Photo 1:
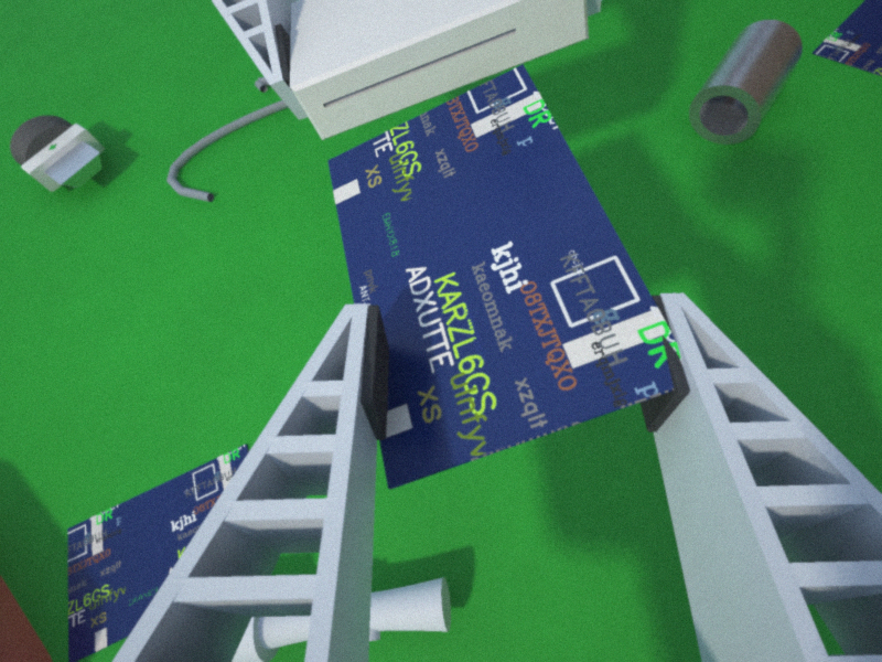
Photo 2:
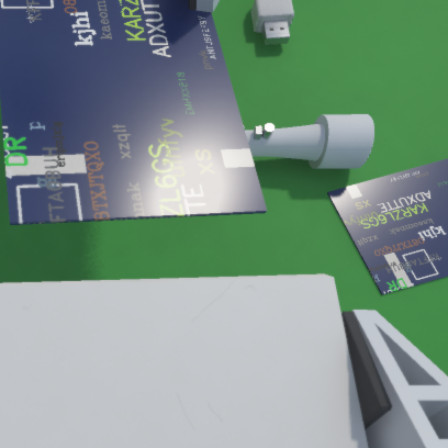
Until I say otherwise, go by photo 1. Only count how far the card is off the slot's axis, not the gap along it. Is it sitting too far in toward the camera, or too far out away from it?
Too far out away from it

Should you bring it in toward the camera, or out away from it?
In toward the camera

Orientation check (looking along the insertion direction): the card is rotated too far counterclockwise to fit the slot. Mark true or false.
True

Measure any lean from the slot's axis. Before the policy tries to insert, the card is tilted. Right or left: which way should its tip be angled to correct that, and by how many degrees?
Right, 4 degrees

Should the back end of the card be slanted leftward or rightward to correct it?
It should be slanted leftward.

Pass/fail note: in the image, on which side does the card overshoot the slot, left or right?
Left

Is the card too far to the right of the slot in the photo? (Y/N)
N

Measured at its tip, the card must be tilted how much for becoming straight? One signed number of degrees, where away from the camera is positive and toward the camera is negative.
+3°

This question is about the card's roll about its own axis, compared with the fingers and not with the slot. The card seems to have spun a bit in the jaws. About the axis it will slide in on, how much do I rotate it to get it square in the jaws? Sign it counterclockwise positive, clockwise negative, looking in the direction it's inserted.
-18°
